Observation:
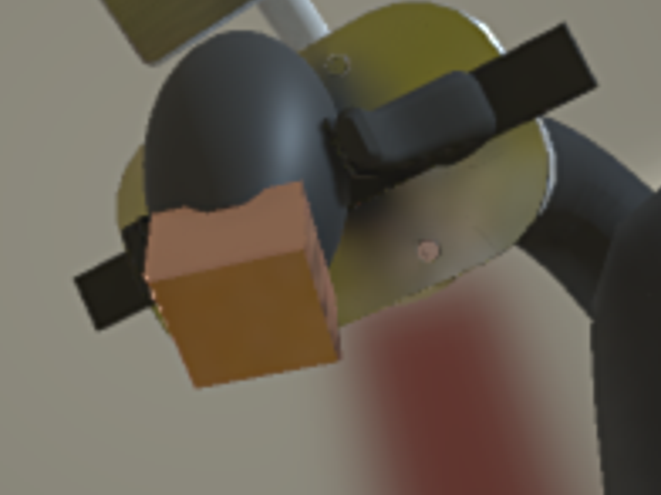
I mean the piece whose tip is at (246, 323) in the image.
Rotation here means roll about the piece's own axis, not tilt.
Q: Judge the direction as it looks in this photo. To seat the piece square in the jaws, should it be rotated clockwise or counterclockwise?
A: Counterclockwise
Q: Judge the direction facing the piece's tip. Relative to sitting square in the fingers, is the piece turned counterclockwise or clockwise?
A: Clockwise
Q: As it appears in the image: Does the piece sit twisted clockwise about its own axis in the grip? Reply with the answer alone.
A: Yes
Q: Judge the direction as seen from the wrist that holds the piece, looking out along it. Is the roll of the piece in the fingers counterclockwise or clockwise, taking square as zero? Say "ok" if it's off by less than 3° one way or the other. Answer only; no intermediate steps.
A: Counterclockwise
